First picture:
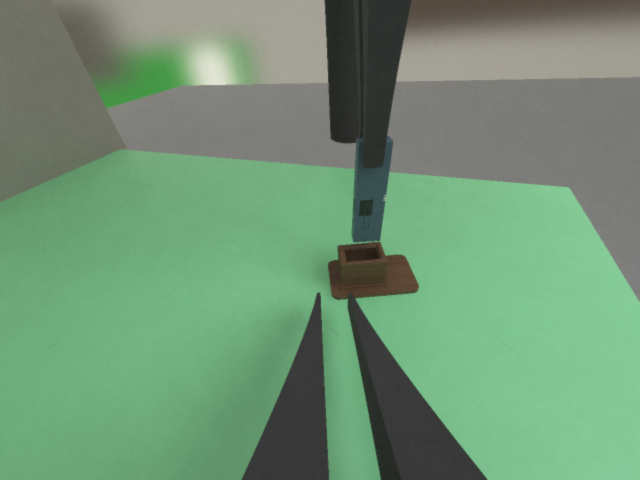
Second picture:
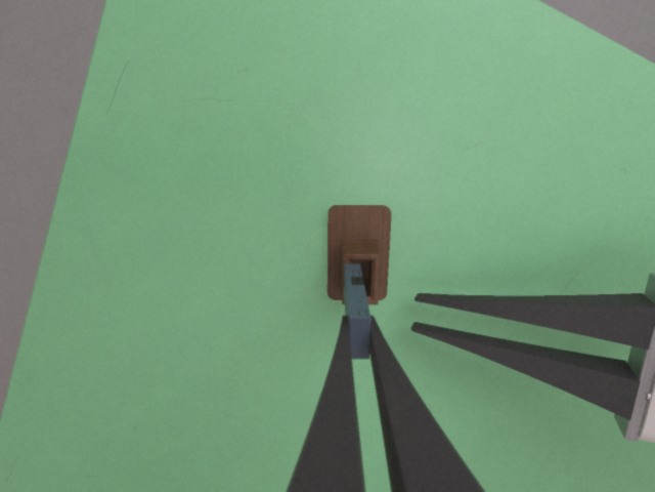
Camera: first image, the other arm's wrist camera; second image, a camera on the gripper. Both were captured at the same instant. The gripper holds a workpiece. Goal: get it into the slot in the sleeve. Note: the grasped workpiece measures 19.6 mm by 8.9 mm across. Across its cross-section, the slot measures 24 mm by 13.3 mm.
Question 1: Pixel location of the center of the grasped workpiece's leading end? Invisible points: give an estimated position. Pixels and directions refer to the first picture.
(365, 238)
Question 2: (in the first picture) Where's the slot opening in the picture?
(361, 252)
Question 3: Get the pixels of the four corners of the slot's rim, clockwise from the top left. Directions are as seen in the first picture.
(344, 248), (375, 245), (379, 257), (346, 260)
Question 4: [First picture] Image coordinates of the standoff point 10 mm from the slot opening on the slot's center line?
(361, 242)
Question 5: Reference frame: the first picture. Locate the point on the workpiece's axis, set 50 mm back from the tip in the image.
(371, 175)
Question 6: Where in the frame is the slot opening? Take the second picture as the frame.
(360, 280)
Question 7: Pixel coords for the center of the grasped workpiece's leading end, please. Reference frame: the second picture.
(351, 279)
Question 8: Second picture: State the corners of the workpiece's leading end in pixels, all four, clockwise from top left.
(344, 263), (359, 263), (358, 295), (343, 294)
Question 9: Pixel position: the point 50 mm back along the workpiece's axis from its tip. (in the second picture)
(356, 316)
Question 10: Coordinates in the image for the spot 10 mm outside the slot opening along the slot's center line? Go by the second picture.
(362, 286)
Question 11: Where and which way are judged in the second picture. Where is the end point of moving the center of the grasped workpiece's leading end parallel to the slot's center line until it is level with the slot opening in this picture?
(351, 274)
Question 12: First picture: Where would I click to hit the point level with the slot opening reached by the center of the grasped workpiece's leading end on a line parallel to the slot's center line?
(365, 246)
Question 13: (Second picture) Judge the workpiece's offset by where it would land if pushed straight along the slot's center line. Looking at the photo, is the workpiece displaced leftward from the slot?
Yes
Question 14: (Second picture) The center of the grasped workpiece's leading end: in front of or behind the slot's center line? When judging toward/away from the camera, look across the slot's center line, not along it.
In front
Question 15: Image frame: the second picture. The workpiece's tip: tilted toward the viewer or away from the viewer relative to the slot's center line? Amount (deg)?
Away, 2 degrees
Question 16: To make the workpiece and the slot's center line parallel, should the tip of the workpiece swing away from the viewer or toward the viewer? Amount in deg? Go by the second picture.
Toward, 2 degrees
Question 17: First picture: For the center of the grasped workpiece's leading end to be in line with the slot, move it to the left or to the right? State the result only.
Left
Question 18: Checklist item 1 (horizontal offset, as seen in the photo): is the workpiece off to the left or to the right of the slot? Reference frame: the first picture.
Right
